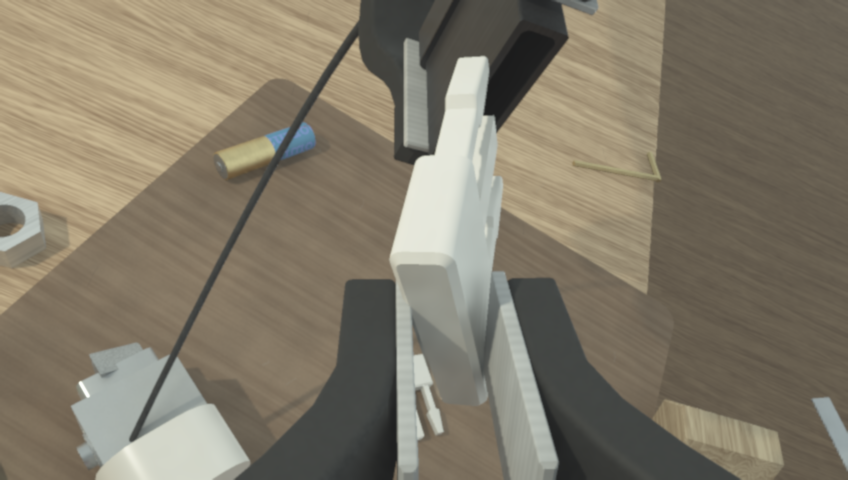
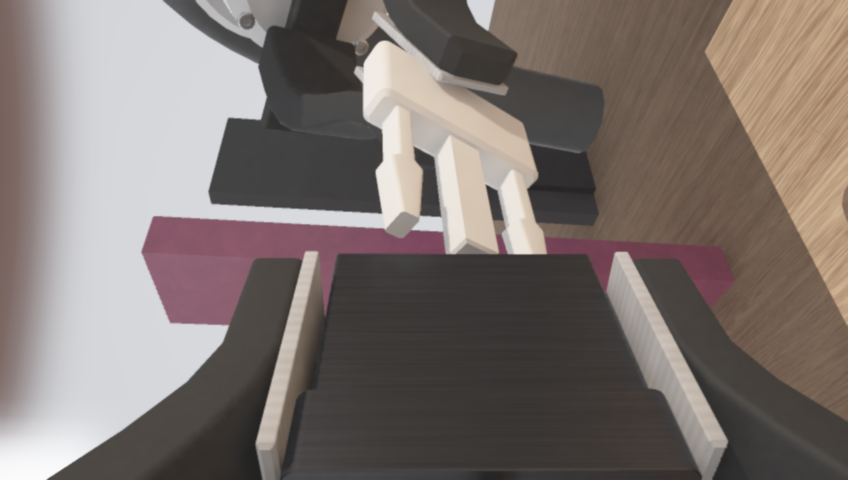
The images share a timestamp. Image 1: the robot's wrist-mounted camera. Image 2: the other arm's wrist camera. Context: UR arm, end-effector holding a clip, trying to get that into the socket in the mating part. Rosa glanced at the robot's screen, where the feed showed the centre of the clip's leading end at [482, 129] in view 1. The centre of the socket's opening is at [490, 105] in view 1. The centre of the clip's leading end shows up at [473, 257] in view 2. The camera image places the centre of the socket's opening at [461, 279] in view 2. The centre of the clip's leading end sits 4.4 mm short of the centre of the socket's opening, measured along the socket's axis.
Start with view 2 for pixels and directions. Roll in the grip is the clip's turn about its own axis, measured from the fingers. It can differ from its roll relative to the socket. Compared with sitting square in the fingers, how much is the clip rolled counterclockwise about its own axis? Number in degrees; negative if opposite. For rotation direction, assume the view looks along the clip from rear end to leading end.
13

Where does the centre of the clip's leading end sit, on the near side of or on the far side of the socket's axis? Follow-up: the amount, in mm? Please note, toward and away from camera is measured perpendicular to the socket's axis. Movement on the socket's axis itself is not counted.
0.7 mm to the near side

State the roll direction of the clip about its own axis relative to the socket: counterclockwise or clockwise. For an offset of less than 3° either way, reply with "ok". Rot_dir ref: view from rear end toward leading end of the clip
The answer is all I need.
counterclockwise

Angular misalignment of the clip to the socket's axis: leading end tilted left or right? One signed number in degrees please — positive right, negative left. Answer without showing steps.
1

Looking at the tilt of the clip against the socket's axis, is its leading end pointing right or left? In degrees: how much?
1° right

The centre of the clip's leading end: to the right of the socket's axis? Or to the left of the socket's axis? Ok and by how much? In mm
2.1 mm right

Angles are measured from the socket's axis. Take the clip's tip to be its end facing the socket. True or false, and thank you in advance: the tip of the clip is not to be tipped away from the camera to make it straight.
True

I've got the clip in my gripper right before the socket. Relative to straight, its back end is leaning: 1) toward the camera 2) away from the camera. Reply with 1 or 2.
1

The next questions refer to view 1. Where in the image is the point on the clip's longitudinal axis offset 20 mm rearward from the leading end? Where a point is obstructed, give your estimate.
[468, 209]

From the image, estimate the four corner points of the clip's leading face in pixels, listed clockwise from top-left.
[457, 58], [487, 56], [503, 188], [478, 188]

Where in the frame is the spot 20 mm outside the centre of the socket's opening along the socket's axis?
[499, 194]

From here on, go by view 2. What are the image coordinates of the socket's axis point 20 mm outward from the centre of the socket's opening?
[454, 212]

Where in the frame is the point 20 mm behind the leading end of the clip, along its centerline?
[459, 174]

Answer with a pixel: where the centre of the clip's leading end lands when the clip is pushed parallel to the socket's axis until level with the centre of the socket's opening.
[475, 273]

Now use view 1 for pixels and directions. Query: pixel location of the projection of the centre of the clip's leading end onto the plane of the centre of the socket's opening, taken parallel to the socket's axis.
[480, 111]

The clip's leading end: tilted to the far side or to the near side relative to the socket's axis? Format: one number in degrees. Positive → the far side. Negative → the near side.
9

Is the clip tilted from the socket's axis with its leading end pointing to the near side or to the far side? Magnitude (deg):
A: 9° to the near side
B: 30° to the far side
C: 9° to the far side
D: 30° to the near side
C
